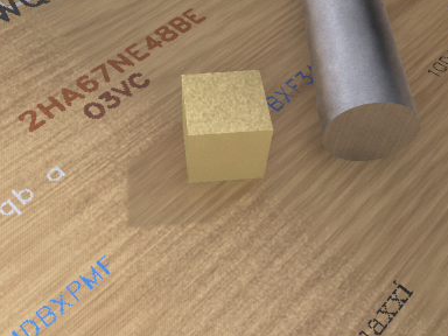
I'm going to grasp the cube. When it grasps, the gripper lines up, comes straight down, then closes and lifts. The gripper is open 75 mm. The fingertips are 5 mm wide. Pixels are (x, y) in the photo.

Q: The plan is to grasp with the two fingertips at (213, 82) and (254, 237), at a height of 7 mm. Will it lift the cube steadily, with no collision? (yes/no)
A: yes
